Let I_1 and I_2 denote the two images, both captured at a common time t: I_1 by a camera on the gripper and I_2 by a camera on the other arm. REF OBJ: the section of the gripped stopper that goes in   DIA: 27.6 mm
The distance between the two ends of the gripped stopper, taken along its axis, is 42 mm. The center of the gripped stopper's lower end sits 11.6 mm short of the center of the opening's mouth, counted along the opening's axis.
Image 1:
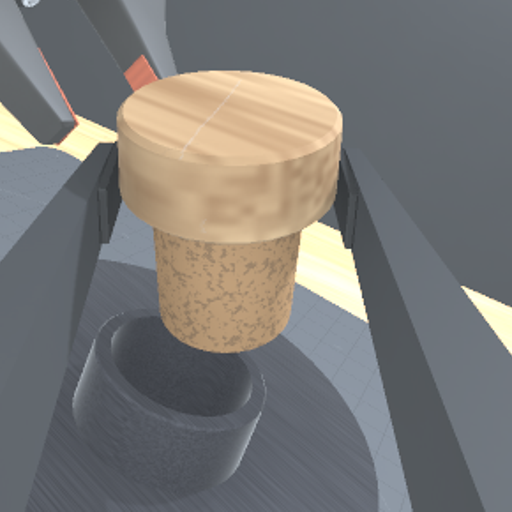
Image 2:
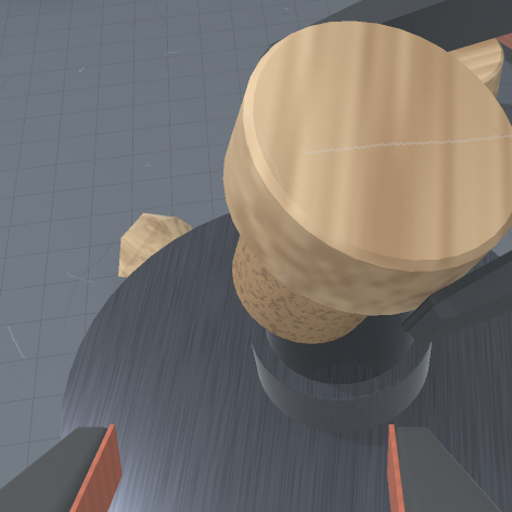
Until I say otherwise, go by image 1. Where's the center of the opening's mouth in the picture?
(182, 361)
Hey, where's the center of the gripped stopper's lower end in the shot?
(225, 304)
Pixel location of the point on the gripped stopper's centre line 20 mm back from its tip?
(227, 217)
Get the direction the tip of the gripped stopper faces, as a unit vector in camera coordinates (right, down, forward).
[-0.03, 0.93, 0.37]
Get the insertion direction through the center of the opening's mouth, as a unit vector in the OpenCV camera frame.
[-0.36, 0.92, 0.17]
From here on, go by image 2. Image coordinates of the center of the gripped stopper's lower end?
(304, 275)
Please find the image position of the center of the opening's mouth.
(341, 317)
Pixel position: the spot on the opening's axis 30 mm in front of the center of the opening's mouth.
(336, 208)
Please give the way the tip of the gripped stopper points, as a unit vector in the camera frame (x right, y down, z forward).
[-0.30, 0.42, 0.86]
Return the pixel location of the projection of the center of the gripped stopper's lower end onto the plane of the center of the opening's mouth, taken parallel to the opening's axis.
(308, 313)
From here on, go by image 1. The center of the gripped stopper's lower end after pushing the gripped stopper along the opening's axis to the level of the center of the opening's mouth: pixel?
(205, 355)
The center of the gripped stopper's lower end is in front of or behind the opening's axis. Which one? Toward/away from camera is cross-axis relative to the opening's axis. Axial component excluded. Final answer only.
Behind
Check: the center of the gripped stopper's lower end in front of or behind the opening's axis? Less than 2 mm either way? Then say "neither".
Behind
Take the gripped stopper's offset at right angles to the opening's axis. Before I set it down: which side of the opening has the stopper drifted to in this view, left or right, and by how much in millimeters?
Right, 3.6 millimeters
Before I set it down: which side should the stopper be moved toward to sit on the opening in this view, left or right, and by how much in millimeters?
Left, 3.6 millimeters
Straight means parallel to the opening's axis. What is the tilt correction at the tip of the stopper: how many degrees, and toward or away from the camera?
14° toward the camera
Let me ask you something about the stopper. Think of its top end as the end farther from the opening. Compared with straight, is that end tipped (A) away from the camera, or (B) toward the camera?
B
